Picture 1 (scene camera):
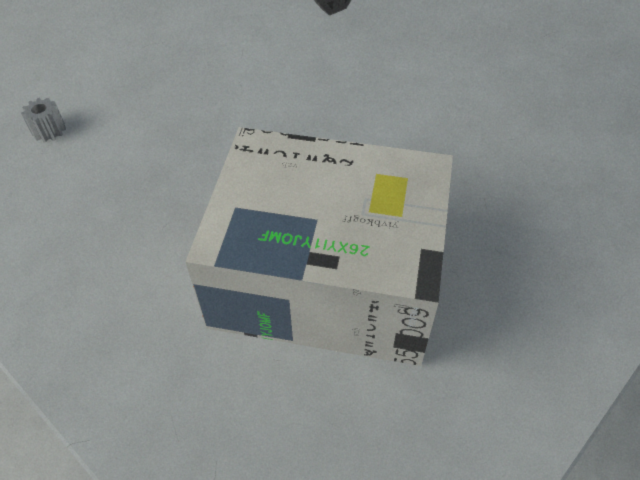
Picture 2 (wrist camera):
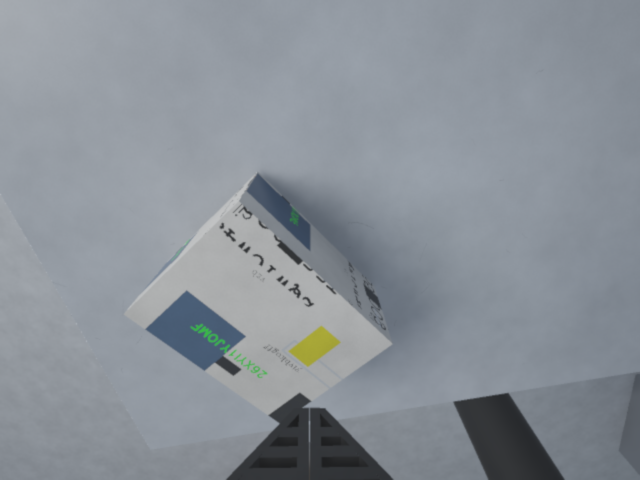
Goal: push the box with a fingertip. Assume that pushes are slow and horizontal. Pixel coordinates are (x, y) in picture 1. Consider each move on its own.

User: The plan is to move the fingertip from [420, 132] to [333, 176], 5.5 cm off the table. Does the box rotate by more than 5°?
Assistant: Yes

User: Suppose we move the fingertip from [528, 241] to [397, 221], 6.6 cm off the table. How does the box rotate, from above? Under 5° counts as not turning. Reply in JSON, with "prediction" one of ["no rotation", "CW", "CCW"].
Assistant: {"prediction": "no rotation"}
